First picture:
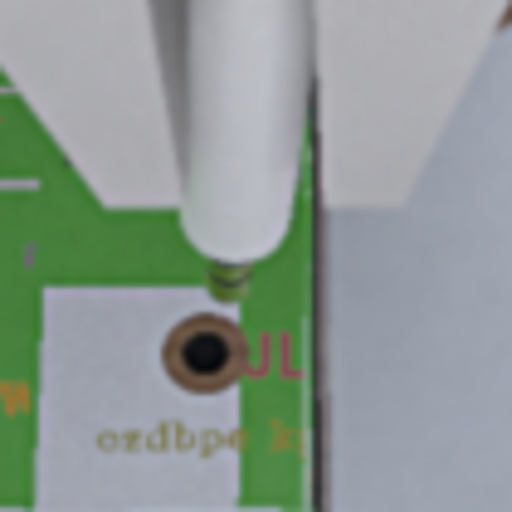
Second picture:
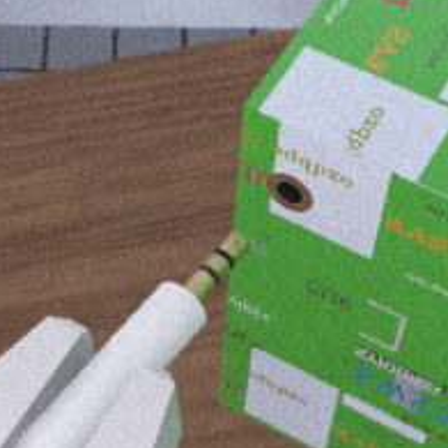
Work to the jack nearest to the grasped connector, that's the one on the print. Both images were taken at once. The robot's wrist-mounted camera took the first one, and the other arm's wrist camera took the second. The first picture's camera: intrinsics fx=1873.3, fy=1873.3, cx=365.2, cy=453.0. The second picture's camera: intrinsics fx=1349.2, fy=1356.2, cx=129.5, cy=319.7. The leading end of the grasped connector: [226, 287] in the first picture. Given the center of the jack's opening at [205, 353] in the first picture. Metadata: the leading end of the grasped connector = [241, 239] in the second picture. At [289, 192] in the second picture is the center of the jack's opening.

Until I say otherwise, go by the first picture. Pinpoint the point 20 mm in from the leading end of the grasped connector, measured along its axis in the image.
[238, 175]

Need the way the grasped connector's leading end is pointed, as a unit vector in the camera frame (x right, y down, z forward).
[-0.11, 0.31, 0.94]

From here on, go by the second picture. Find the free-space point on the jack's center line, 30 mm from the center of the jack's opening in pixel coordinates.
[182, 346]

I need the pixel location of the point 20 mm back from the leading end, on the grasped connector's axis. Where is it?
[156, 333]

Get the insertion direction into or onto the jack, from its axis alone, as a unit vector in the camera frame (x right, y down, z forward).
[0.53, -0.72, 0.45]

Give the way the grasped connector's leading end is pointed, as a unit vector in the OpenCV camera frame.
[0.61, -0.66, 0.43]

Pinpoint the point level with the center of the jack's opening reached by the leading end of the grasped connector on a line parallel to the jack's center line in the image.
[273, 193]

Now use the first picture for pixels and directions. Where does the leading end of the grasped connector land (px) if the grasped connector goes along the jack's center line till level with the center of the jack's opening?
[234, 333]

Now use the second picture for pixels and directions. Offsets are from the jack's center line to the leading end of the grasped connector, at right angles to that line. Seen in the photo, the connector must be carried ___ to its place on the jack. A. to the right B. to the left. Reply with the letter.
A

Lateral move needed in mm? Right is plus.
1.8 mm

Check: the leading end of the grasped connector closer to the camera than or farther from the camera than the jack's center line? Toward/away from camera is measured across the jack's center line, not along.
Farther
